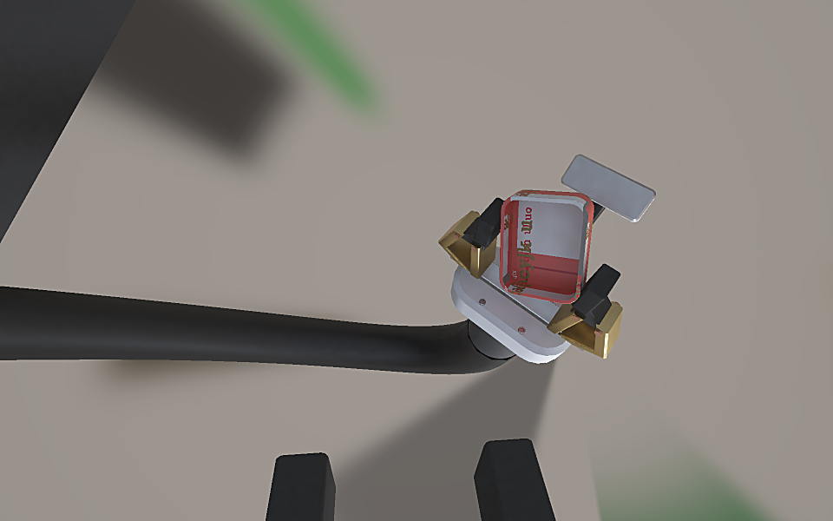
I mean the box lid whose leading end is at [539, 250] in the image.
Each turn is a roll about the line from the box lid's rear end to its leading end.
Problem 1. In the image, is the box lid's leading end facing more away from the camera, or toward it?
Toward
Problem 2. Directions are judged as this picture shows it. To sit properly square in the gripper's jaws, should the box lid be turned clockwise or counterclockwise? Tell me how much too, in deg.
Clockwise, 27 degrees
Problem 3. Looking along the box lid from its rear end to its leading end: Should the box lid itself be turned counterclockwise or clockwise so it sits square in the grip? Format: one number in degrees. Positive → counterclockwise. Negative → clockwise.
27
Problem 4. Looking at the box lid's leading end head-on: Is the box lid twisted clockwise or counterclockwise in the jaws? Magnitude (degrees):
Counterclockwise, 27 degrees
